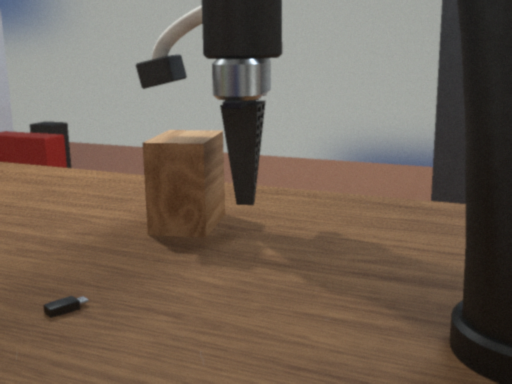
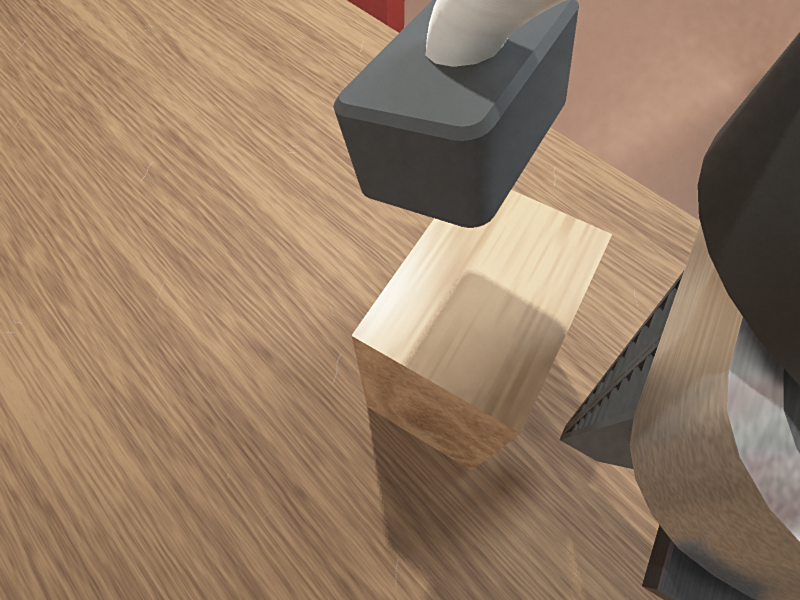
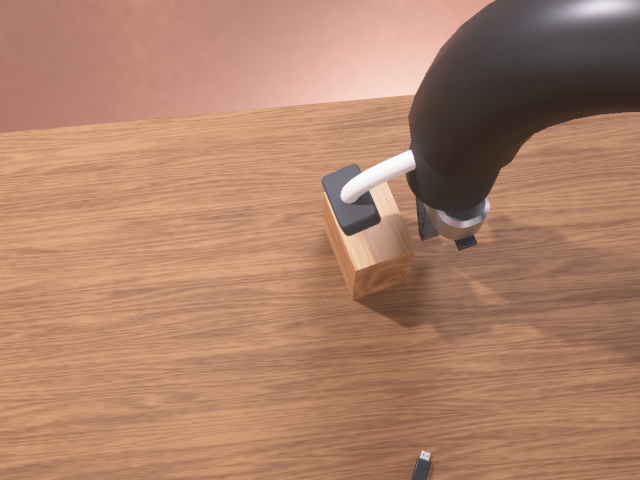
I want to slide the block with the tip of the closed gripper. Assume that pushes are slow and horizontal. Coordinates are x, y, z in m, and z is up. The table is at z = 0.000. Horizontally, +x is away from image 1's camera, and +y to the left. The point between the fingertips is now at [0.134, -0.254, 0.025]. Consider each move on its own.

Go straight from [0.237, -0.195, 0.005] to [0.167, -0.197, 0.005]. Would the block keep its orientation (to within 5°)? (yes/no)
yes

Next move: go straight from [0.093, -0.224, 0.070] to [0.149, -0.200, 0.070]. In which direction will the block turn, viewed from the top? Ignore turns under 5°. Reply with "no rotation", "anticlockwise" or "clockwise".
no rotation

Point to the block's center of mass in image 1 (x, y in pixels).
[186, 180]

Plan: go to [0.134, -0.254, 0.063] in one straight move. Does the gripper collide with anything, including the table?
No.

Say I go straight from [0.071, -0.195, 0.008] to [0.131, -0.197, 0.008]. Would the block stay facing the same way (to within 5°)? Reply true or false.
true

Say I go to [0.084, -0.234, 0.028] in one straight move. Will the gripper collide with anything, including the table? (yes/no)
no

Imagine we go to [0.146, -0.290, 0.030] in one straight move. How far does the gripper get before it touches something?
All the way

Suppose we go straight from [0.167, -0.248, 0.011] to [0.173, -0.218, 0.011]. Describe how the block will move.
It slides, and turns counterclockwise by about 5° (seen from above).

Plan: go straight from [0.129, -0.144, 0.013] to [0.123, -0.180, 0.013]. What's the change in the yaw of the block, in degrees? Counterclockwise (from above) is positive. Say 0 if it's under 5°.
25

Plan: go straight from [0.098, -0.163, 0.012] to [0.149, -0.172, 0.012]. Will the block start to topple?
No.
